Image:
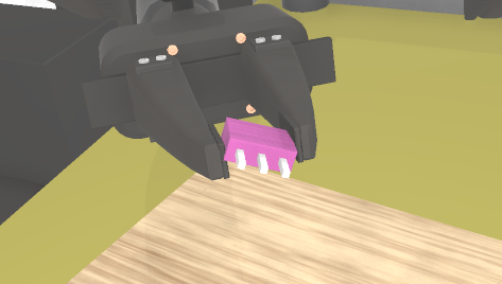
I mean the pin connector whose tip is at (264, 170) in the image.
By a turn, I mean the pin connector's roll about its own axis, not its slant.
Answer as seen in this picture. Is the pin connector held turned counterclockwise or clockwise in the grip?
Clockwise
